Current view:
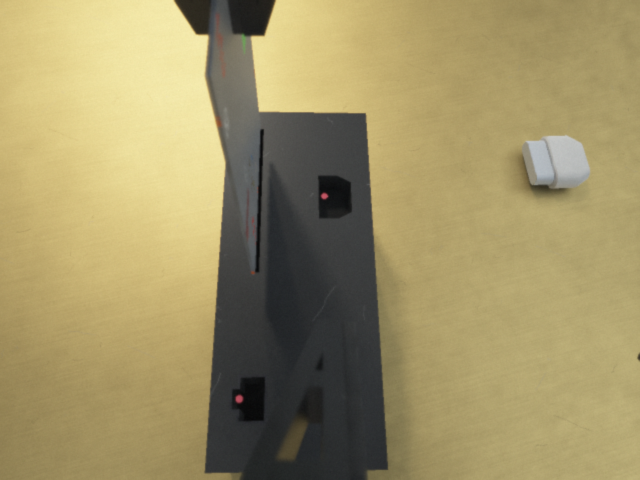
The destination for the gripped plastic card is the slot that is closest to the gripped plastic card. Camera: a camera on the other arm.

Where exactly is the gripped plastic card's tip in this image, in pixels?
x=256, y=194

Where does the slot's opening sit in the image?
x=259, y=196

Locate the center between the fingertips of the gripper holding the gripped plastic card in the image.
x=231, y=23

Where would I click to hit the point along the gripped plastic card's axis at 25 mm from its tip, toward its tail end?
x=250, y=151

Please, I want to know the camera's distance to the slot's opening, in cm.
17.5 cm

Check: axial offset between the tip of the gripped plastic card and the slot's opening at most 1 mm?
No

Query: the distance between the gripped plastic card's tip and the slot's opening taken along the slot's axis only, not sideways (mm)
11

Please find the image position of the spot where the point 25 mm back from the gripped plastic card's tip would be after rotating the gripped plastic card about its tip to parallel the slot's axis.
x=250, y=151

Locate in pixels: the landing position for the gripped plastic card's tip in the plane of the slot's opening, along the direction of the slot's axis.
x=258, y=209

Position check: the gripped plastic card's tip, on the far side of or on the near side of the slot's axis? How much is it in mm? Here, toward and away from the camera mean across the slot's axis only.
5 mm to the near side

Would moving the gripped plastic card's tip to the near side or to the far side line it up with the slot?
Far side

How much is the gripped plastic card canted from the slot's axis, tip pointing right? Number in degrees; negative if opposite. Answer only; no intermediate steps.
0

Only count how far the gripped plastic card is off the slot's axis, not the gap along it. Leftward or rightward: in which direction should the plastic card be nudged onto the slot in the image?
Rightward
